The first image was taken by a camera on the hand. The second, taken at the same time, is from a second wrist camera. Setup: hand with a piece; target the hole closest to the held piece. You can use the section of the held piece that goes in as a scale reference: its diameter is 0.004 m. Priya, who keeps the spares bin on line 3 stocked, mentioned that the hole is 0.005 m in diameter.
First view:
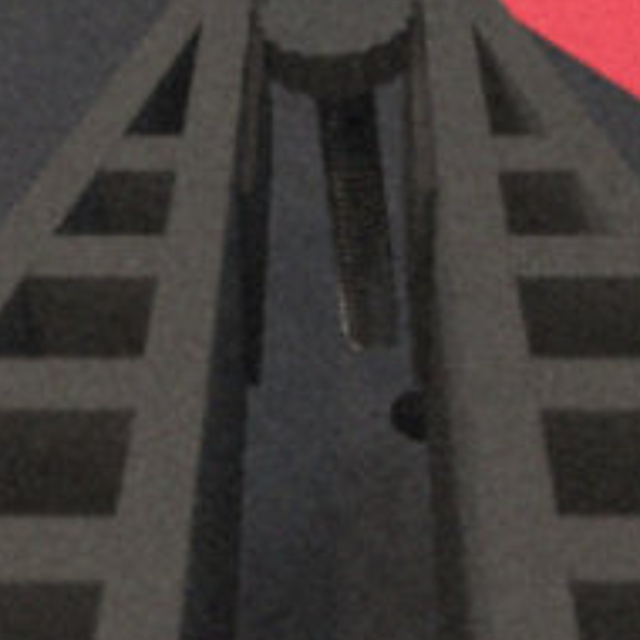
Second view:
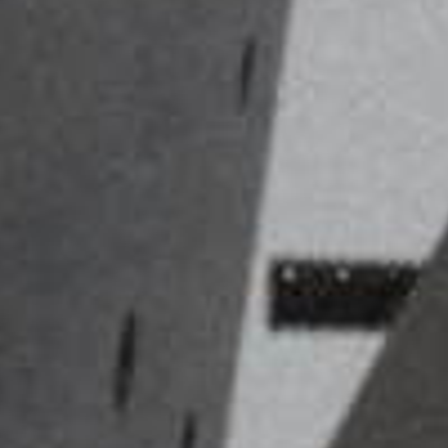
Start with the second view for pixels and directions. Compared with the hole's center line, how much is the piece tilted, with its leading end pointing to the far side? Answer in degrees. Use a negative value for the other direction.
+3
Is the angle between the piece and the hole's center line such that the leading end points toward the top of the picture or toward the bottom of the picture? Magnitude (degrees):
Down, 4°
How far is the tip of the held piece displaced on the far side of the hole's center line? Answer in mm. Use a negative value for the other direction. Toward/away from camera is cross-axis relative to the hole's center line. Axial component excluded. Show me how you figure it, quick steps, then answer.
The second view: leading end at [272, 294], hole at [126, 362]
The first view: leading end at [371, 333], hole at [424, 415]
Let g be the gap along the axis, d the offset away from the second view's camera, and s the offset downward in the second view
s ≈ -3.9 mm
In the second view it looks 6.3 mm out along the axis: 0.98 g + 0.18 d = 6.3
In the first view it looks -4.0 mm across the axis (right is positive): 0.57 d + 0.82 s = -4.0
Solving: g = 6.7 mm, d = -1.4 mm
=> -1.4
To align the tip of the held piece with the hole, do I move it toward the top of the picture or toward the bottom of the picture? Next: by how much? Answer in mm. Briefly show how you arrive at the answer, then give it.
Leading end at [272, 294], hole at [126, 362]
Gap along the axis ≈ 6.6 mm
Pushed straight in, it lands at [131, 280]
Its miss has a component of 82.3 px toward the top of the picture
Scale that way ≈ 21.15 px/mm
Offset = 82.3 / 21.15 = 3.9 mm
=> Down, 3.9 mm
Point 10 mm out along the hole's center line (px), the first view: [429, 313]
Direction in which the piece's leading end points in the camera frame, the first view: [0.09, 0.84, 0.54]
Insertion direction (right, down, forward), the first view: [0.00, 0.84, 0.55]
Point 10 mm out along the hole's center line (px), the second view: [335, 382]
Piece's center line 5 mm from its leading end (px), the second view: [377, 296]
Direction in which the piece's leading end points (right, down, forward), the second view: [-1.00, -0.03, -0.02]
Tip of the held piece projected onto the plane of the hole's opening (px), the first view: [370, 399]
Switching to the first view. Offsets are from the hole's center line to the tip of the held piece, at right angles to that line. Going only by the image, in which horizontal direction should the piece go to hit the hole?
Rightward
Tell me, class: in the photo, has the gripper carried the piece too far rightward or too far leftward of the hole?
It has carried it too far leftward.
